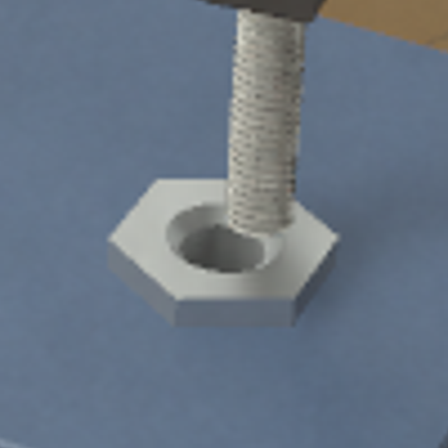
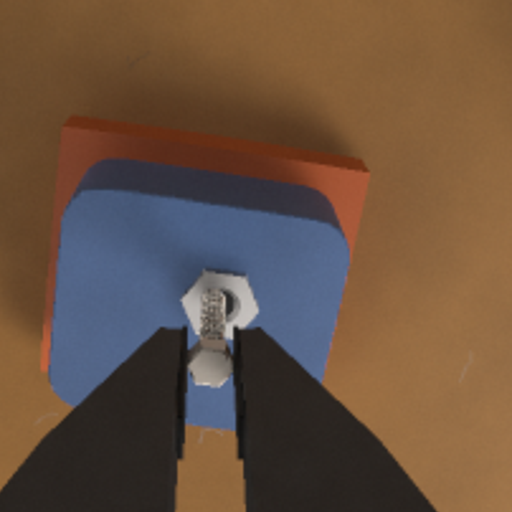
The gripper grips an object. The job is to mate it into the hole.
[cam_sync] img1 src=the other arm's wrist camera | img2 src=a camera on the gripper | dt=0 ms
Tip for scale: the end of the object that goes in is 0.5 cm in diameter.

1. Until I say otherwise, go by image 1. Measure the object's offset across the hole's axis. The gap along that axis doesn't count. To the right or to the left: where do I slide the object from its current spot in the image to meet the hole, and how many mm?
To the left, 2.4 mm
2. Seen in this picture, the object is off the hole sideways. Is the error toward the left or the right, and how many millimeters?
Toward the right, 2.4 mm
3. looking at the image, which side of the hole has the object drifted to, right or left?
right
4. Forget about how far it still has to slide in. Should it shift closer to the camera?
Yes
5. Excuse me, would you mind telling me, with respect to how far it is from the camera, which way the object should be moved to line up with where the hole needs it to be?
Nearer the camera
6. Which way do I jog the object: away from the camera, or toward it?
toward
